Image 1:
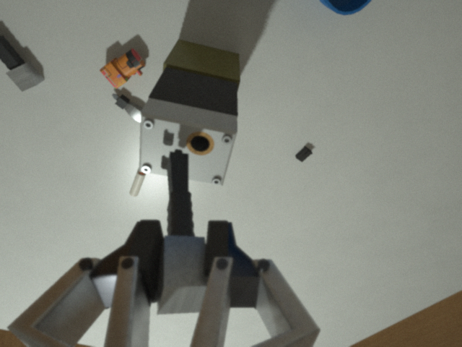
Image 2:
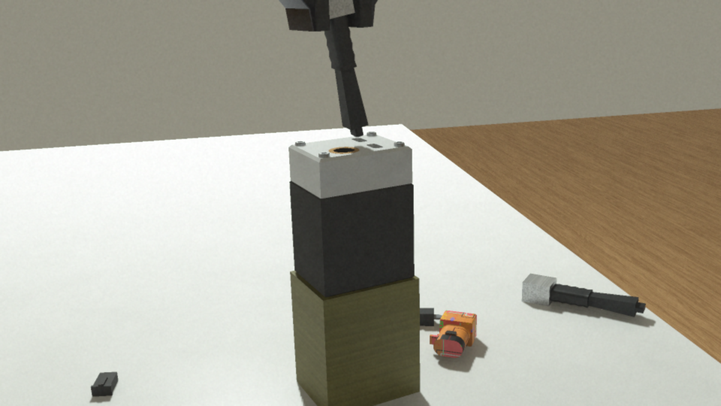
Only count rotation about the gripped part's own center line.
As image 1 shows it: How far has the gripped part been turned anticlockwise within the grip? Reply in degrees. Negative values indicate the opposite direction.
-16
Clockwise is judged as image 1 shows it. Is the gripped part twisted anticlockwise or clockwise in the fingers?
Clockwise
